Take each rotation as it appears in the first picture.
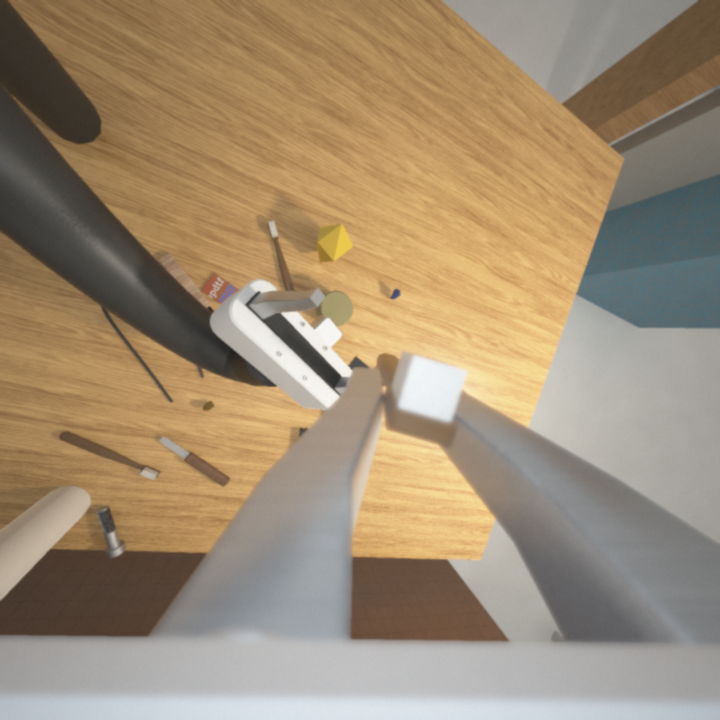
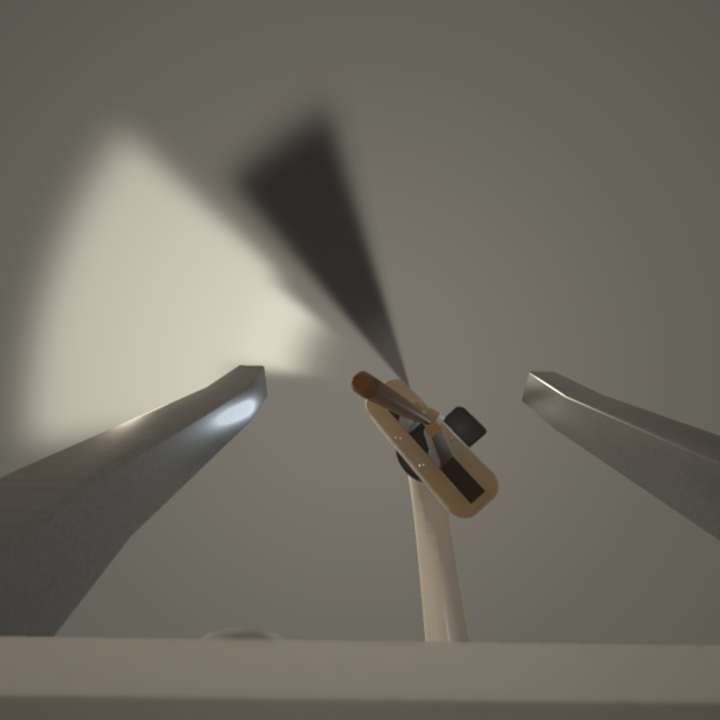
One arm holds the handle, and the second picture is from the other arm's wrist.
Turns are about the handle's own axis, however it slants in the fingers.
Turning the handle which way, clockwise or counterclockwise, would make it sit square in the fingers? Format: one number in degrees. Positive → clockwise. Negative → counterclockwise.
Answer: -14
